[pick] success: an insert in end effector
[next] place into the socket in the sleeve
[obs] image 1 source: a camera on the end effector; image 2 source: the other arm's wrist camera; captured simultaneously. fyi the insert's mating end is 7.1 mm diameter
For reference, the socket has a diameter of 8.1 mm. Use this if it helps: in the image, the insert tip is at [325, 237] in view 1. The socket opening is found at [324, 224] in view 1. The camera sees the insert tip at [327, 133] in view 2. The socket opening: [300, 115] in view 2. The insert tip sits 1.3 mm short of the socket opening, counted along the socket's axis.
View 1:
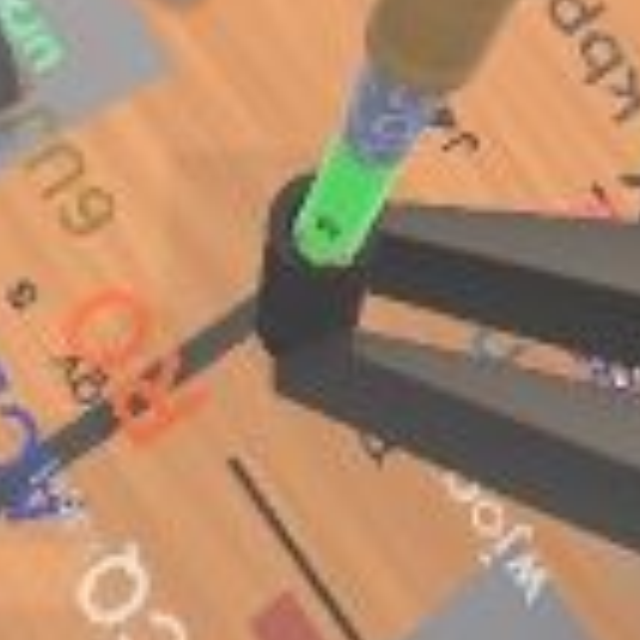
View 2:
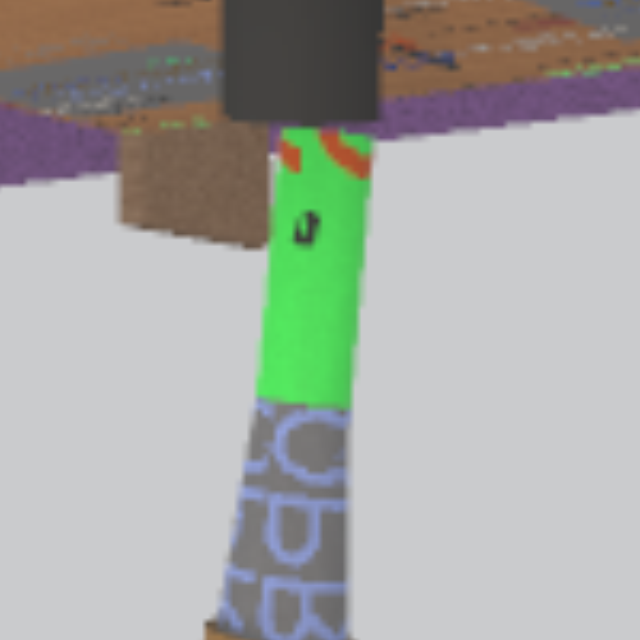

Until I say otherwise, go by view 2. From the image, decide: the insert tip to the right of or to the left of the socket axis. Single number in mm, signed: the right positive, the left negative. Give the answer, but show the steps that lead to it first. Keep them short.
Tip at [327, 133], socket at [300, 115]
Gap along the axis ≈ 1.3 mm
Pushed straight in, it lands at [327, 115]
Its miss has a component of 27.1 px to the right
Scale that way ≈ 13.2 px/mm
Offset = 27.1 / 13.2 = 2.1 mm
=> 2.1
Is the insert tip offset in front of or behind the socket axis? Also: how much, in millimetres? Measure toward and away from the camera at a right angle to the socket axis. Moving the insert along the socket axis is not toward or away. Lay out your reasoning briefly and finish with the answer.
View 2: tip at [327, 133], socket at [300, 115]
View 1: tip at [325, 237], socket at [324, 224]
Let g be the gap along the axis, d the offset away from view 2's camera, and s the offset to the right in view 2
s ≈ 2.1 mm
In view 2 it looks 1.3 mm out along the axis: 0.99 g - 0.12 d = 1.3
In view 1 it looks 0.4 mm across the axis (right is positive): -0.94 d + 0.33 s = 0.4
Solving: g = 1.4 mm, d = 0.3 mm
=> behind, 0.3 mm
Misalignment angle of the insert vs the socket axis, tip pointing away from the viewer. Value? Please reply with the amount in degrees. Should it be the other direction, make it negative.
11
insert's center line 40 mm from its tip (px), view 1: [431, 25]
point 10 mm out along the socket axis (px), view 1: [331, 185]
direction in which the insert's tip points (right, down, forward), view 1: [-0.21, 0.64, 0.74]
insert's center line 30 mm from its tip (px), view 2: [290, 536]
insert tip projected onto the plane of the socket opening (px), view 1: [324, 242]
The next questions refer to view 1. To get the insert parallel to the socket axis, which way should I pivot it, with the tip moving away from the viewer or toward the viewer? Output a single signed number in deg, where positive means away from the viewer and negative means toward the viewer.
9
